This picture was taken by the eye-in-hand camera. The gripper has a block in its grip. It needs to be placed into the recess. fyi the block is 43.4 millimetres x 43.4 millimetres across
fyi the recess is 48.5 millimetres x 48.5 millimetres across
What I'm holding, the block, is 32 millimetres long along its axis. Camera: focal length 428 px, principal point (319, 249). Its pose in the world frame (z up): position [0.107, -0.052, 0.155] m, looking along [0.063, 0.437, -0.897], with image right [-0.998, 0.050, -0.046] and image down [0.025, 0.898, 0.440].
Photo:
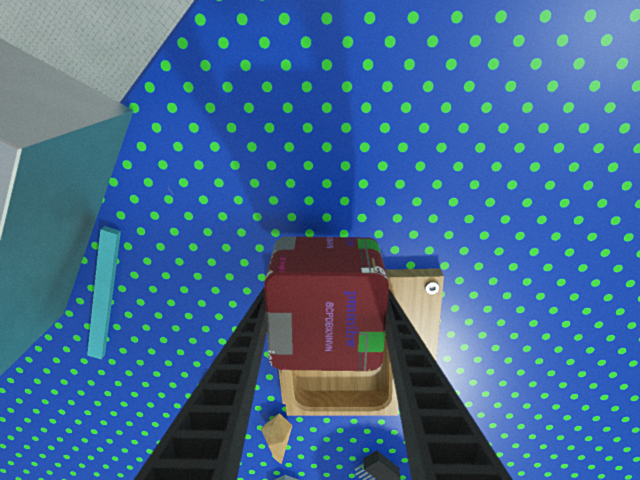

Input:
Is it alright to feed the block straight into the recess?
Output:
No. Twist the block 3.0° counterclockwise, as seen from its tail end. Shift the block 7.5 mm right and 54.3 mm farther from the camera. Then push it straight in.
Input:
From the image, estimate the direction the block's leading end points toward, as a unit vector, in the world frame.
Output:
[0.03, 0.01, -1.00]
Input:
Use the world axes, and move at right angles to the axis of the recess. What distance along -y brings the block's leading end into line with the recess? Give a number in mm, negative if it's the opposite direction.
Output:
-54.6
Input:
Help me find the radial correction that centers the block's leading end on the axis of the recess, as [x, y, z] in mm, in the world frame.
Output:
[-4.4, 54.6, 0.0]
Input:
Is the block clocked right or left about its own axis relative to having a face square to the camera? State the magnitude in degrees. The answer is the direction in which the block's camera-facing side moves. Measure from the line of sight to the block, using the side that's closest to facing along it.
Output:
0.0°
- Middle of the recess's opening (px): (340, 373)
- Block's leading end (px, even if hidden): (326, 282)
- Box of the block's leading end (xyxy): [276, 237, 377, 322]
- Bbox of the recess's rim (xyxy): [287, 332, 390, 409]
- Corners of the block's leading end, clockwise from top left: (276, 237), (377, 238), (372, 322), (280, 321)
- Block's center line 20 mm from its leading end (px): (326, 308)
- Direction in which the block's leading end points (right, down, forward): [0.02, -0.43, 0.90]
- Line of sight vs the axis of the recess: 42.1°
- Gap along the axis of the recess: 4.5 mm
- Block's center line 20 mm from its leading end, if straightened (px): (324, 308)
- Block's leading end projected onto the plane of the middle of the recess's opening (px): (326, 276)
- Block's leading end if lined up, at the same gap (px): (340, 379)
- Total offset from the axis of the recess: 54.8 mm
